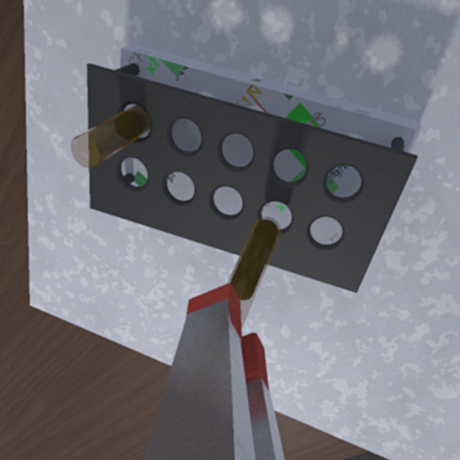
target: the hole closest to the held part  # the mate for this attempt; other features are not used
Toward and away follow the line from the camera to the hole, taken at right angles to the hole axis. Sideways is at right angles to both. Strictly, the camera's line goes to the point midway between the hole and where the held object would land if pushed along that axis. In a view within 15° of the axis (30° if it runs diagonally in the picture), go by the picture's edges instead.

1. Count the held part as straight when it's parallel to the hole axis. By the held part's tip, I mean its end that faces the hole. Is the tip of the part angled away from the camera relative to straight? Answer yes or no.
no
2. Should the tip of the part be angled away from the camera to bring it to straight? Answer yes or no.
yes
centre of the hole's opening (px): [275, 217]
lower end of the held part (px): [268, 227]
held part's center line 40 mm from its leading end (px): [240, 291]
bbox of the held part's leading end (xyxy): [256, 216, 280, 237]
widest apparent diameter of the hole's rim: 31 px
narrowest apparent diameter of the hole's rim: 29 px
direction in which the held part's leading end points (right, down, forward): [0.30, -0.70, 0.65]
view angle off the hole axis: 26.8°
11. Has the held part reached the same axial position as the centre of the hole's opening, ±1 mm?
no
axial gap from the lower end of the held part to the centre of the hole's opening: 10.4 mm
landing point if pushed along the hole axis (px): [273, 216]
